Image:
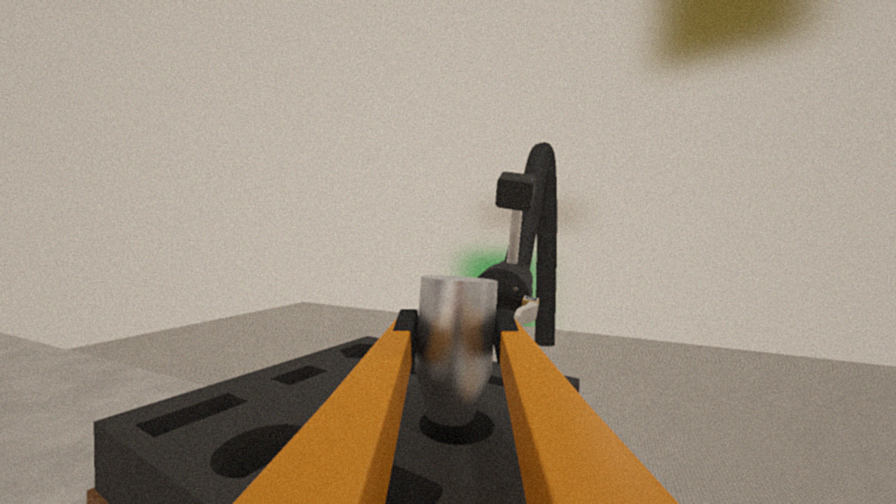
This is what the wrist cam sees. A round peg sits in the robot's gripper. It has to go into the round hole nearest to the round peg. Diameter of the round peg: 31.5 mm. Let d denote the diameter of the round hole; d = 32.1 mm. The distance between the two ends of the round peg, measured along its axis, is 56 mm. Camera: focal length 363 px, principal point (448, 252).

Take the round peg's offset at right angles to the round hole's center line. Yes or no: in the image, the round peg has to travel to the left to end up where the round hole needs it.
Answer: No

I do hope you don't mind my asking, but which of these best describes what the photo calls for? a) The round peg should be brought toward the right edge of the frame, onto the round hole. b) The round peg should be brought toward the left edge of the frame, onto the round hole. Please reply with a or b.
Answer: a

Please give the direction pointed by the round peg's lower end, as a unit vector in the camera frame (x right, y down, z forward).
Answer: [-0.07, 1.00, -0.01]

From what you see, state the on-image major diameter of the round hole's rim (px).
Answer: 76 px

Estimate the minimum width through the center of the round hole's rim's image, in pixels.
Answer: 38 px

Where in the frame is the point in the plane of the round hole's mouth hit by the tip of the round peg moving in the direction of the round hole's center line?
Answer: (449, 430)

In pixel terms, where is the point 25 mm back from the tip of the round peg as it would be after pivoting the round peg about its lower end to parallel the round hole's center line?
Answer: (451, 354)

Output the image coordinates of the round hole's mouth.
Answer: (456, 423)

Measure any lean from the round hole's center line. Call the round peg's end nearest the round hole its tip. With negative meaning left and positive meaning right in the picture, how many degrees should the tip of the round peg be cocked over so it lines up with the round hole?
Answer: 3°

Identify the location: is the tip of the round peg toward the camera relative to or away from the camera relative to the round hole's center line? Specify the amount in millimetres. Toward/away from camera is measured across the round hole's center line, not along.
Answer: Toward, 5.4 mm

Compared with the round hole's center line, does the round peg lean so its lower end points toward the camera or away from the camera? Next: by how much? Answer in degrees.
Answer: Toward, 3°

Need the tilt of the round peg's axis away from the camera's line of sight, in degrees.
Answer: 66°

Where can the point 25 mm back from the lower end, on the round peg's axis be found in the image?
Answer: (454, 353)

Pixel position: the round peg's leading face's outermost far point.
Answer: (450, 405)

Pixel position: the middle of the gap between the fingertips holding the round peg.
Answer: (455, 324)

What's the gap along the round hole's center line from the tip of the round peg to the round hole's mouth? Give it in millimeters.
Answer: 6.3 mm

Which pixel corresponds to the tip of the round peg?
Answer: (449, 414)
